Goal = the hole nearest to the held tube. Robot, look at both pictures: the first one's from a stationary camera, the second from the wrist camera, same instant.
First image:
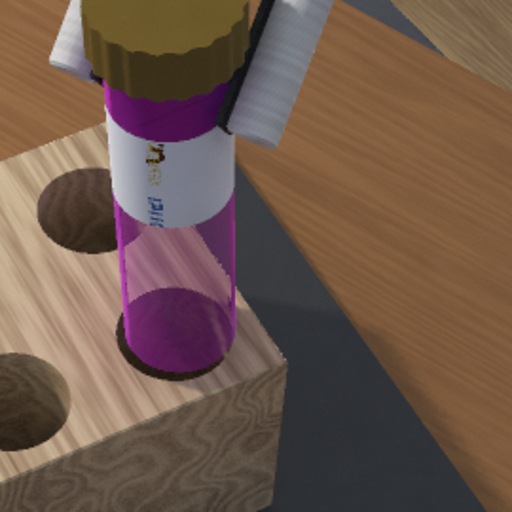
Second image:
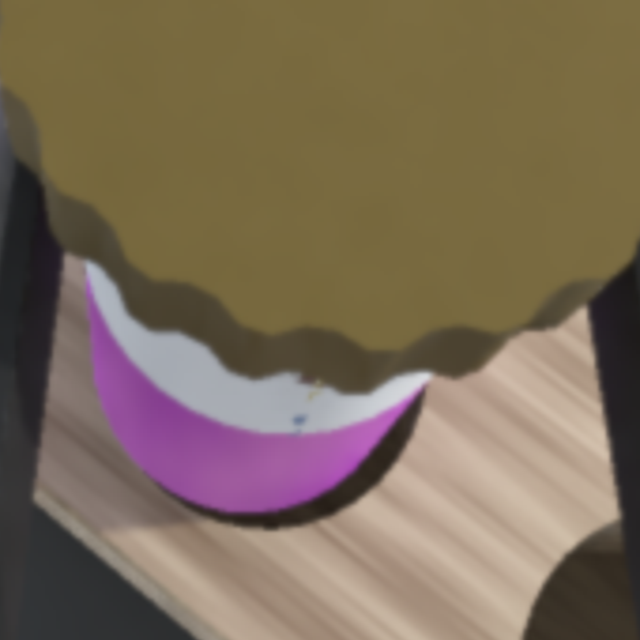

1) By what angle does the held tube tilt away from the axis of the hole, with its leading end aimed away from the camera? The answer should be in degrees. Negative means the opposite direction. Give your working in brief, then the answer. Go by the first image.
Leading end at (180, 330)
50 mm back along its center line: (173, 191)
If it were straight, that would be at (185, 195)
The difference has a component of 3.3 px away from the camera
At about 3.43 px/mm, that's 3.3 / 3.43 = 1.0 mm
Its tail end leans asin(1.0 / 50) = 1° that way, so its leading end points towards the camera
=> -1

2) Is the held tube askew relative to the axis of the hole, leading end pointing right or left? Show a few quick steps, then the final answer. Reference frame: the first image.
Leading end at (180, 330)
50 mm back along its center line: (173, 191)
If it were straight, that would be at (185, 195)
The difference has a component of 11.6 px left
At about 4.48 px/mm, that's 11.6 / 4.48 = 2.6 mm
Its tail end leans asin(2.6 / 50) = 3° that way, so its leading end points right
=> Right

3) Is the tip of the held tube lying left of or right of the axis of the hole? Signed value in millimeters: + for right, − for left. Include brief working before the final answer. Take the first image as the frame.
Leading end at (180, 330), hole at (174, 333)
Gap along the axis ≈ 2.5 mm
Pushed straight in, it lands at (180, 336)
Its miss has a component of 5.9 px right
Scale that way ≈ 4.07 px/mm
Offset = 5.9 / 4.07 = 1.4 mm
=> 1.4
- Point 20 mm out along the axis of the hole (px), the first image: (175, 282)
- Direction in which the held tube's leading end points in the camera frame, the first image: [0.02, 0.54, 0.84]
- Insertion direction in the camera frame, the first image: [-0.03, 0.53, 0.85]
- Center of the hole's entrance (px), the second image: (266, 357)
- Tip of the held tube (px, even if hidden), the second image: (247, 349)
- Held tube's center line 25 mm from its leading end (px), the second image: (263, 296)
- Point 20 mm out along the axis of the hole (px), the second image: (266, 318)
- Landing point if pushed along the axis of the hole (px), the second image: (247, 353)
